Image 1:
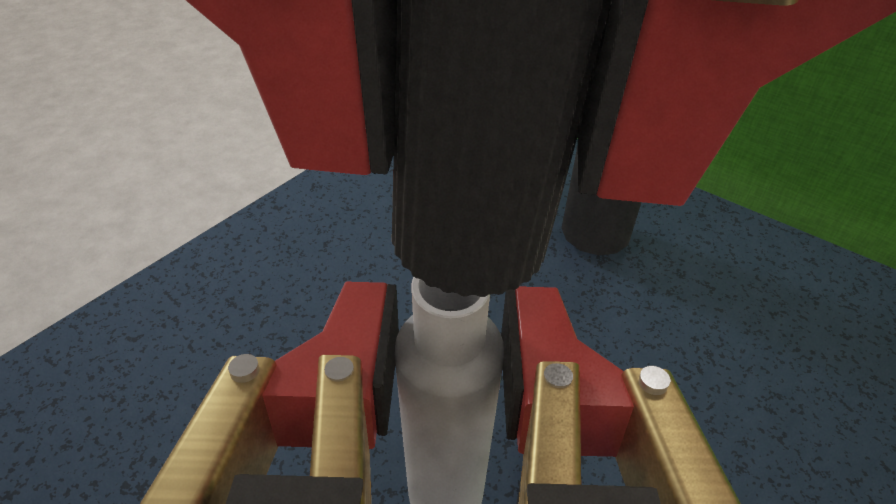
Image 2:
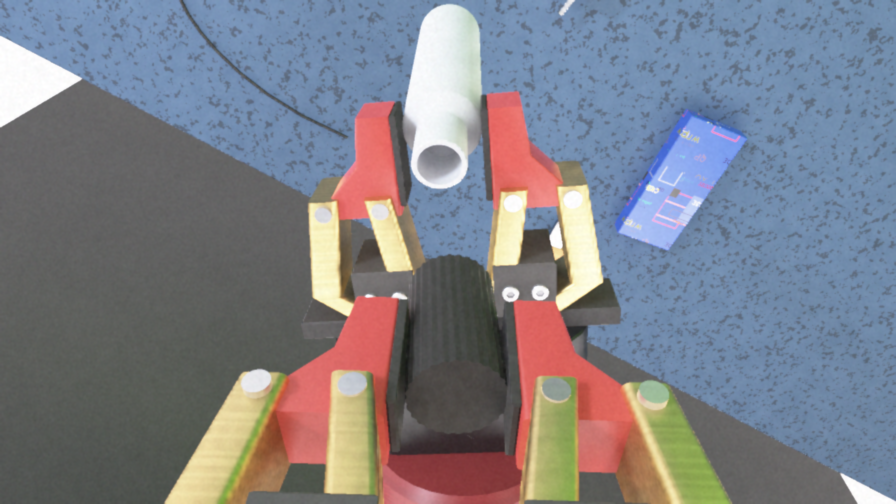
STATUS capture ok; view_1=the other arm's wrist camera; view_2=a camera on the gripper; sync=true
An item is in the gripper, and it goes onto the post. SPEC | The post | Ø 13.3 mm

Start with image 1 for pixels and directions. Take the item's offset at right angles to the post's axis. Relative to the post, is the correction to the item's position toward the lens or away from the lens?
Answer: Away from the lens
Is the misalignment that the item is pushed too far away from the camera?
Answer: No
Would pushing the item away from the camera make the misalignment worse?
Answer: No
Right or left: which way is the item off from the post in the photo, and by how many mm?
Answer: Right, 2 mm
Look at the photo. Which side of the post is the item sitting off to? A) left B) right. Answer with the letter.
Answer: B
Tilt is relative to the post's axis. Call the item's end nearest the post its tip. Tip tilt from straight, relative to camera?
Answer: 4.4° toward the camera.
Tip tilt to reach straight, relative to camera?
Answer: 4.4° away from the camera.
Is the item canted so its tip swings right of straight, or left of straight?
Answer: Left
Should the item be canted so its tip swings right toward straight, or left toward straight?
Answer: Right
